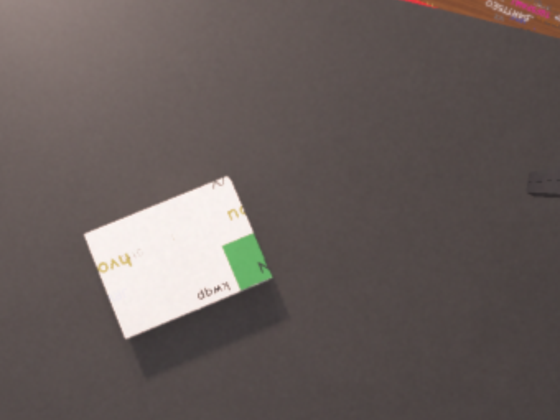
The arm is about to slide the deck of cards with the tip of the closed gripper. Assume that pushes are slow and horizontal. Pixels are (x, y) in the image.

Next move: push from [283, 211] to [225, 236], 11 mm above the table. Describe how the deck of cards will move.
It slides along with almost no turn.
